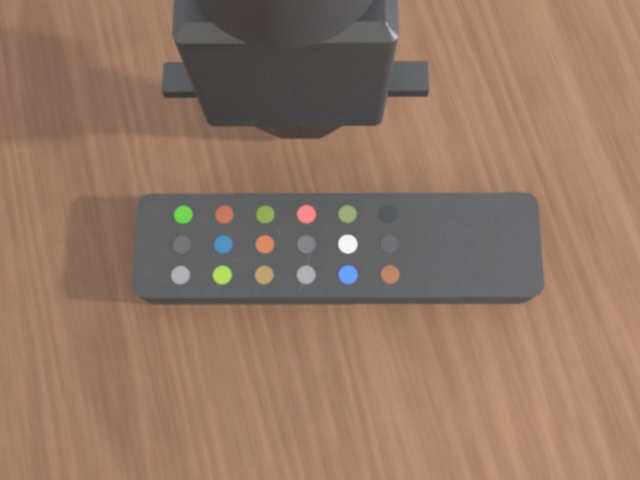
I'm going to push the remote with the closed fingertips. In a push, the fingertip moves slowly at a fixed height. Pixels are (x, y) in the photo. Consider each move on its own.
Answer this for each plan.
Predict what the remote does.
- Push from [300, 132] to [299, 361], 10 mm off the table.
It slides, and turns counterclockwise by about 40° (seen from above).
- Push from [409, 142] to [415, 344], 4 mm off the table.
It slides, and turns clockwise by about 40° (seen from above).
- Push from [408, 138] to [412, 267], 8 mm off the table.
It slides, and turns clockwise by about 20° (seen from above).
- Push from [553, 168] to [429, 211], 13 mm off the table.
It slides, and turns clockwise by about 5° (seen from above).
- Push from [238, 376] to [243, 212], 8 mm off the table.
It slides, and turns clockwise by about 25° (seen from above).
